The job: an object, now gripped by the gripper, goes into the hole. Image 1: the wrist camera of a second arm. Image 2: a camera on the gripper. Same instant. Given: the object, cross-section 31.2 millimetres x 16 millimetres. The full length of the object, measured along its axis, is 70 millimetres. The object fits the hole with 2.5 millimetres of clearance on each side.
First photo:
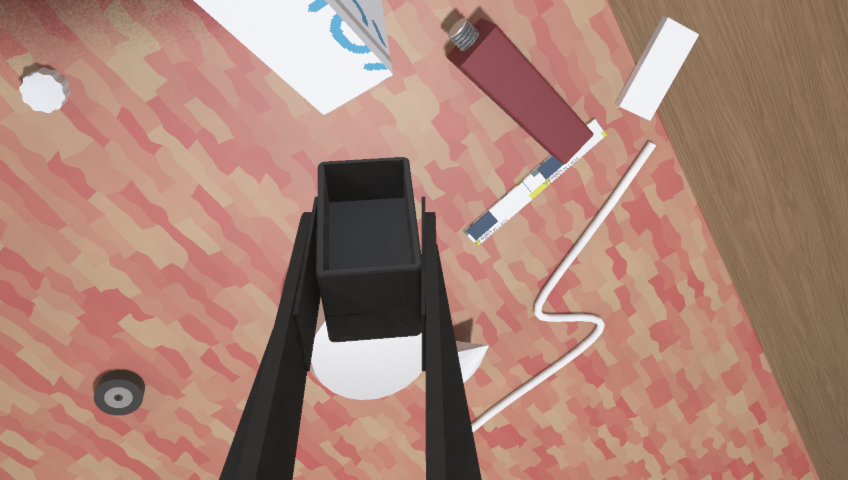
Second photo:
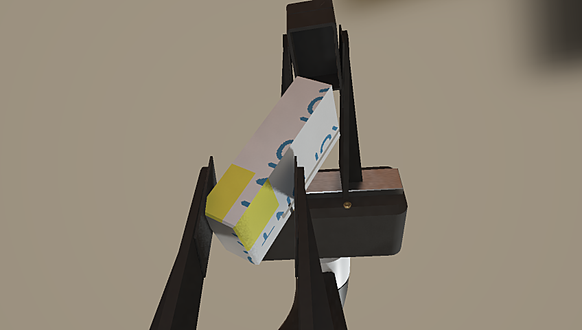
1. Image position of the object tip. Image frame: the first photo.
(354, 43)
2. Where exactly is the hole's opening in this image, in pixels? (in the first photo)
(366, 210)
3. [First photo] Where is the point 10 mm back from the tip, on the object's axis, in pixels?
(322, 9)
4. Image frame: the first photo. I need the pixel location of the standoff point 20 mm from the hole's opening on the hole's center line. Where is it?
(360, 147)
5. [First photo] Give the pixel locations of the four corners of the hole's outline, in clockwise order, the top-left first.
(323, 164), (403, 159), (415, 263), (322, 270)
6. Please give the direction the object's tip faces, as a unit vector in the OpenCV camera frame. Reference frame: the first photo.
[0.52, 0.42, 0.75]
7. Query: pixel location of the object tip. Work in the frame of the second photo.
(320, 105)
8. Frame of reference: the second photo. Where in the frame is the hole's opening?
(316, 61)
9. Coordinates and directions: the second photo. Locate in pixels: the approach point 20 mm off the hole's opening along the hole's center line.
(318, 84)
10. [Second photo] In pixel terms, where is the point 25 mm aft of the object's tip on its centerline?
(291, 148)
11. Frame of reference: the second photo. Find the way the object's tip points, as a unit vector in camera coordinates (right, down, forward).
[0.50, -0.75, 0.43]
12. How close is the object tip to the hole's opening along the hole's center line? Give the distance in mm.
42.9 mm
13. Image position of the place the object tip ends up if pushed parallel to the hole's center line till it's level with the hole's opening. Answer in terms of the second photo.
(315, 53)
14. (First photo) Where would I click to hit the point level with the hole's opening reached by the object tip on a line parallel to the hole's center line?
(366, 196)
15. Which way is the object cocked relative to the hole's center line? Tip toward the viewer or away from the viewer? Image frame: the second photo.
toward
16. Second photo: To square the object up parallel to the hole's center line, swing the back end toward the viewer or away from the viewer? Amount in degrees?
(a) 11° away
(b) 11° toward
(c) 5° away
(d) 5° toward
b
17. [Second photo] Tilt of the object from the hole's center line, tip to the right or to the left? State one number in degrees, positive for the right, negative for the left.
32
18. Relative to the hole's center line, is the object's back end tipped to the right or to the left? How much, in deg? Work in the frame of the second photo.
32° left
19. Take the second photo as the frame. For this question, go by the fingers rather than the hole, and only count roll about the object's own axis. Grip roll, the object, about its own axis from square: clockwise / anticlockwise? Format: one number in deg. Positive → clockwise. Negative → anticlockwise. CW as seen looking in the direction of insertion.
-13
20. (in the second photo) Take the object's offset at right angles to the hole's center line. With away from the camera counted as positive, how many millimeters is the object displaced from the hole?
-4.8 mm
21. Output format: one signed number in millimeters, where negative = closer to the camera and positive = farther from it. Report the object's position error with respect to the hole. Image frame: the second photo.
-4.8
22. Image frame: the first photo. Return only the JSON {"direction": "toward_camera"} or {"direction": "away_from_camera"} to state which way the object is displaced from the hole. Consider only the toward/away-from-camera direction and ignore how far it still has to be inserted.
{"direction": "away_from_camera"}
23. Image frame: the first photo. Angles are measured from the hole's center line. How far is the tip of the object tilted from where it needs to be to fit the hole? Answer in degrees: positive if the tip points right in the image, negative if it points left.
+33°
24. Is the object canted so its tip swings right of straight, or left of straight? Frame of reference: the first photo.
Right
